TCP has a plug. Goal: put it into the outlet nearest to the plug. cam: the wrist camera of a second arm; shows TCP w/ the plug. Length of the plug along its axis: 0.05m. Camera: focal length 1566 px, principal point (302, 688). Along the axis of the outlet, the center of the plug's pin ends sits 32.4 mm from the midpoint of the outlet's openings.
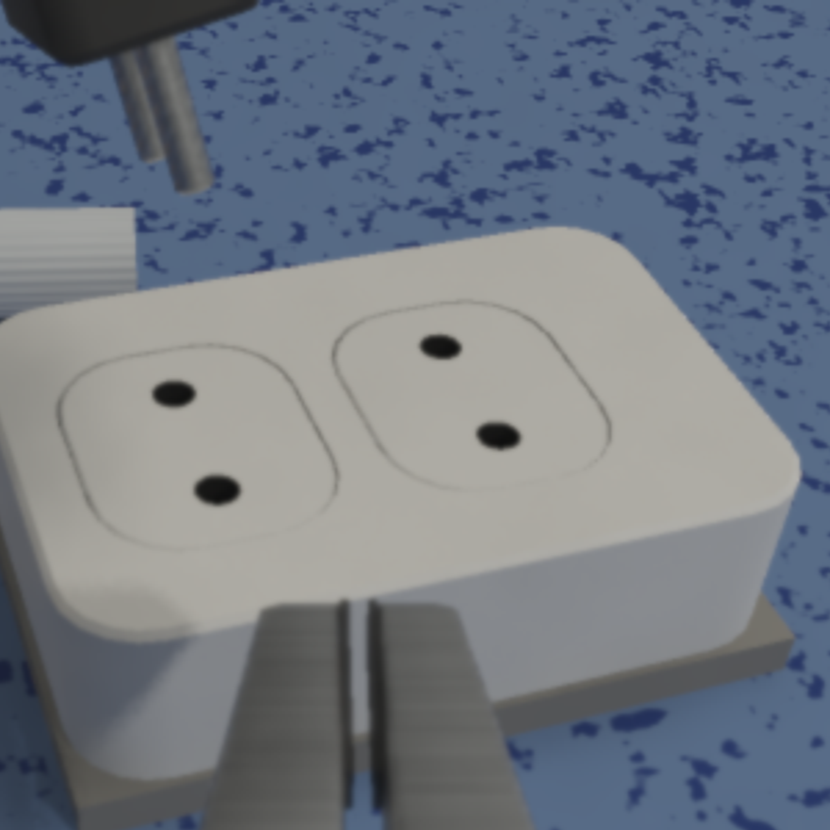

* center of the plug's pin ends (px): (176, 172)
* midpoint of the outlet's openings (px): (195, 440)
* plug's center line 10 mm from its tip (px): (148, 78)
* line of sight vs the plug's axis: 77°
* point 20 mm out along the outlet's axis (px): (192, 300)
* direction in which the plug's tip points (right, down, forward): [0.25, 0.81, 0.53]
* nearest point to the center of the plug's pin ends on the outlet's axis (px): (190, 200)
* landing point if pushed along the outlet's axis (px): (182, 410)
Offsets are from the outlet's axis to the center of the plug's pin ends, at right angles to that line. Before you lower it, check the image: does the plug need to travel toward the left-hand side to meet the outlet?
No
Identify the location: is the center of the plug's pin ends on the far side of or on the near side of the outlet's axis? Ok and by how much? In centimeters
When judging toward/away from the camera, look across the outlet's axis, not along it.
0.6 cm to the far side
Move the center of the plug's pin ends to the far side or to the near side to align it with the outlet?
near side
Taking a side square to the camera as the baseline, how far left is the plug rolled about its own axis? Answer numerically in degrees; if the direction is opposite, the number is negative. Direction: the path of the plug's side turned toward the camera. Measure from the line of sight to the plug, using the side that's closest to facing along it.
-9
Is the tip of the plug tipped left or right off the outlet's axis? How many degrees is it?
15° right
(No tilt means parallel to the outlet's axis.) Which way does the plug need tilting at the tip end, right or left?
Left
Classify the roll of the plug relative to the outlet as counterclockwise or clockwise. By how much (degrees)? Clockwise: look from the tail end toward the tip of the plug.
0°
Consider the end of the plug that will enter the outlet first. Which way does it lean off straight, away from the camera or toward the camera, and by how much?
Toward the camera, 16°
